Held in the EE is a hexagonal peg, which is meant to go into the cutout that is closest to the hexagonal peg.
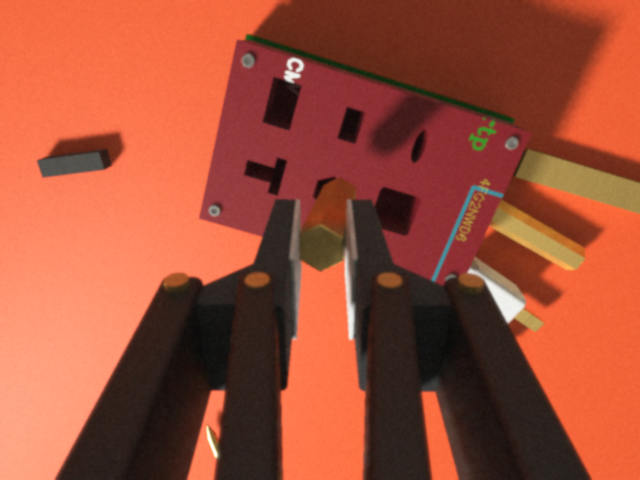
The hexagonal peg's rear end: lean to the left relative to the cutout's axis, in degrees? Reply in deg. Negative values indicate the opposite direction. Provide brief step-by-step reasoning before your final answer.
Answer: Tip at [339, 194]
50 mm back along its center line: [321, 245]
If it were straight, that would be at [339, 250]
The difference has a component of 17.7 px to the left
At about 3.91 px/mm, that's 17.7 / 3.91 = 4.5 mm
Its rear end leans asin(4.5 / 50) = 5° that way, so its tip points to the right
Final answer: 5
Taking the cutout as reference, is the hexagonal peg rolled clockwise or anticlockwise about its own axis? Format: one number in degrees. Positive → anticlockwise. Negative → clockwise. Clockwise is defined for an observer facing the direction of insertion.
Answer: 16
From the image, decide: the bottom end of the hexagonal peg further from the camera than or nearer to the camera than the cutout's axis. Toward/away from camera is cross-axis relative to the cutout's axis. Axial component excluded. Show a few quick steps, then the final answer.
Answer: Tip at [339, 194], cutout at [330, 192]
Gap along the axis ≈ 16.1 mm
Pushed straight in, it lands at [339, 182]
Its miss has a component of 10.4 px nearer to the camera
Scale that way ≈ 2.52 px/mm
Offset = 10.4 / 2.52 = 4.1 mm
Final answer: Nearer
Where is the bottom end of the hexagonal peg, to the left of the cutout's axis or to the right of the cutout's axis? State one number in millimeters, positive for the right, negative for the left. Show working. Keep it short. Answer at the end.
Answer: Tip at [339, 194], cutout at [330, 192]
Gap along the axis ≈ 16.1 mm
Pushed straight in, it lands at [339, 182]
Its miss has a component of 9.4 px to the right
Scale that way ≈ 2.61 px/mm
Offset = 9.4 / 2.61 = 3.6 mm
Final answer: 3.6
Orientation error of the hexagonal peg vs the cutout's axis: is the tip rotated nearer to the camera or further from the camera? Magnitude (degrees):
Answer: 1° further
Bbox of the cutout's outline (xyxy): [314, 177, 346, 207]
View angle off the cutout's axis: 16°
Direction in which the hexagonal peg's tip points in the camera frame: [0.13, -0.34, 0.93]
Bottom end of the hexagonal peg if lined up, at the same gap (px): [329, 205]
